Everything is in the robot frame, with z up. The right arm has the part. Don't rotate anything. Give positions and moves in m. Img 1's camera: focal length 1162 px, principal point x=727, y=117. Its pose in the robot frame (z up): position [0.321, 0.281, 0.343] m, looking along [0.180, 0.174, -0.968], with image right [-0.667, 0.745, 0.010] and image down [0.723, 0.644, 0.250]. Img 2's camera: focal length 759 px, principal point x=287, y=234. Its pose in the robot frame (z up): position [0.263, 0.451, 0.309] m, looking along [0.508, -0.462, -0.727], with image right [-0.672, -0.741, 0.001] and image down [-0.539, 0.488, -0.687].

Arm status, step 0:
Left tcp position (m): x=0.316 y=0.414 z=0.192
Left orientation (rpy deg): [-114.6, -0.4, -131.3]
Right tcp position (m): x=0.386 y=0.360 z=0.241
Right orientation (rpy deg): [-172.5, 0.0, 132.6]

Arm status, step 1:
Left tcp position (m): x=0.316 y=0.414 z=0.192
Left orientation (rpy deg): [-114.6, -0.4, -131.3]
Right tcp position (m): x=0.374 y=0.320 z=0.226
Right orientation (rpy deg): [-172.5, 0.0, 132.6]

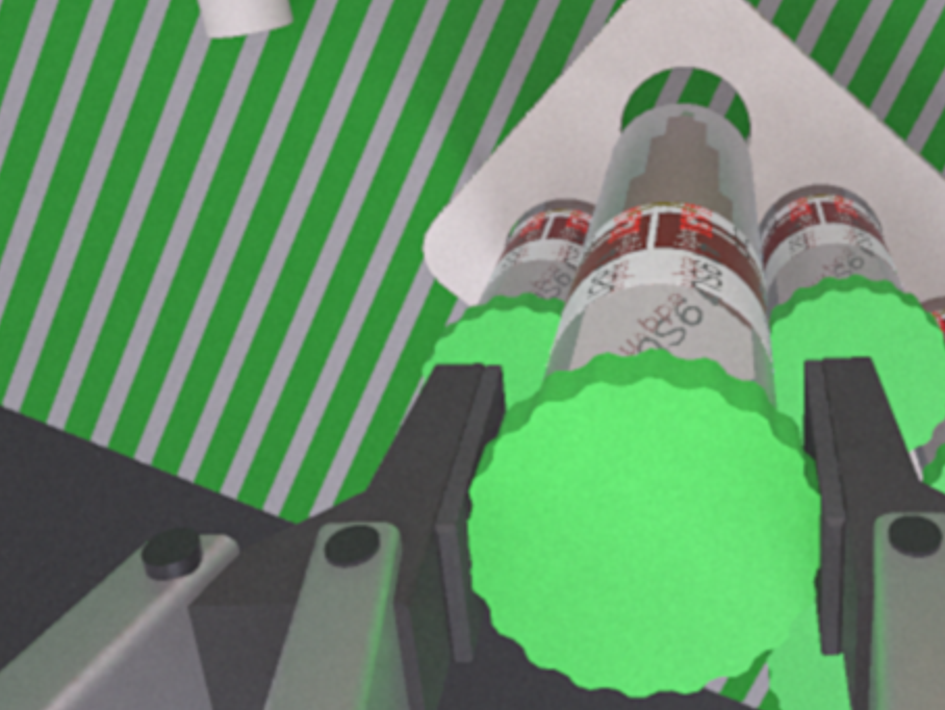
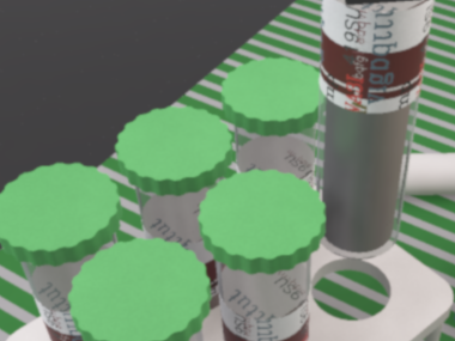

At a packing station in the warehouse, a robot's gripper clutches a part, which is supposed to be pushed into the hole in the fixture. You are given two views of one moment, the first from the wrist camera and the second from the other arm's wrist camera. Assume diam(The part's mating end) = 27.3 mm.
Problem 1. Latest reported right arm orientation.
[-172.5, 0.0, 132.6]

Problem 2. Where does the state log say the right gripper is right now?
x=0.374 y=0.320 z=0.226
